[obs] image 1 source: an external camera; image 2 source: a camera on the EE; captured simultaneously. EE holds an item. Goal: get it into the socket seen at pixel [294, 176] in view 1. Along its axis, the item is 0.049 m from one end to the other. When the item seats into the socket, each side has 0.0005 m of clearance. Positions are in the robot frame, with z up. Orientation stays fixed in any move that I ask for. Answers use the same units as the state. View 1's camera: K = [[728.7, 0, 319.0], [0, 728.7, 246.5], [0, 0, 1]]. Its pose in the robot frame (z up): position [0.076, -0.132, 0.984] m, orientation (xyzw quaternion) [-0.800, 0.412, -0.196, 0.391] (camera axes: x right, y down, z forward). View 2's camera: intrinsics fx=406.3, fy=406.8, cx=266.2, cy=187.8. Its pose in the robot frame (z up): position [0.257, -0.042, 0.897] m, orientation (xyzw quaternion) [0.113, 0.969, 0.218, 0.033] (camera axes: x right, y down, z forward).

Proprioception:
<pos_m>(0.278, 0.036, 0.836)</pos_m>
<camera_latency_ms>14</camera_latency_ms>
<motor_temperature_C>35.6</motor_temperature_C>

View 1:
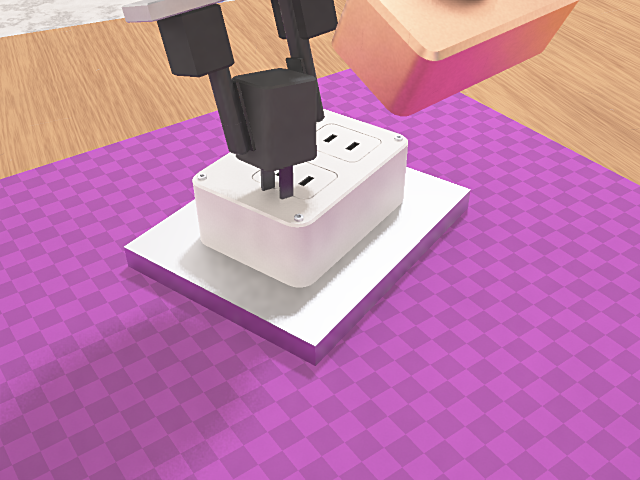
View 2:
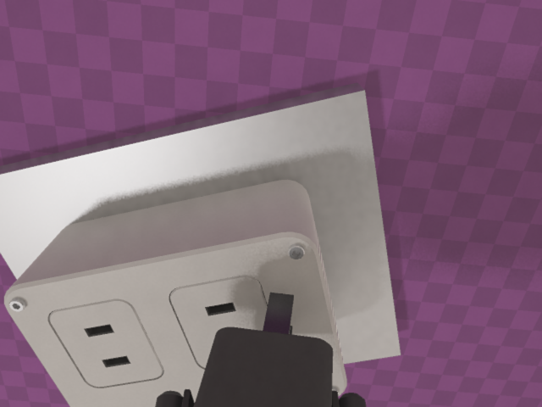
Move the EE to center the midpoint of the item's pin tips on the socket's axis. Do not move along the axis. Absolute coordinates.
(0.295, 0.040, 0.836)
